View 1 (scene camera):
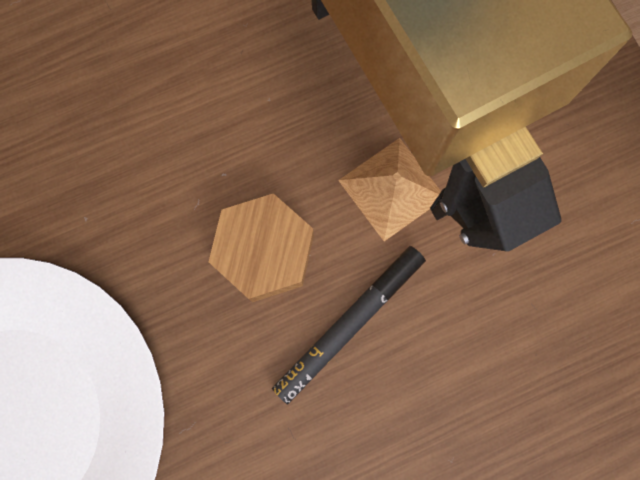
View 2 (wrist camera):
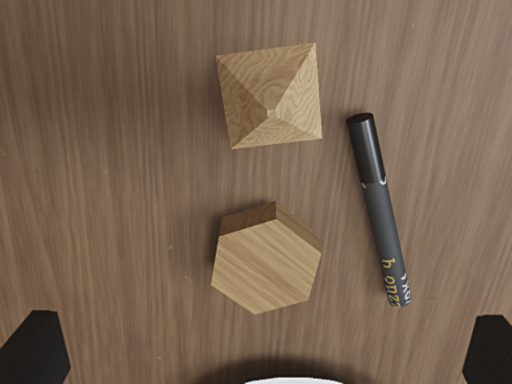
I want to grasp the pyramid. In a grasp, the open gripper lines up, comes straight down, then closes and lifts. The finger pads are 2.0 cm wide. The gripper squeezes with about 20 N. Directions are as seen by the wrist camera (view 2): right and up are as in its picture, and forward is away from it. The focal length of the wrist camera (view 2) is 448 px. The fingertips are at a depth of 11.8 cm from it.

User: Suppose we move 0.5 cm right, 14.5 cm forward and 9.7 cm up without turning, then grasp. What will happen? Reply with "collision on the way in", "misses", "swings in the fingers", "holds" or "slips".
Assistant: slips

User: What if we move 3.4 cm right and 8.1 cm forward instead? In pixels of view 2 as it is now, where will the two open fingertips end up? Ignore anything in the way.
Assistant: (218, 279) and (457, 281)
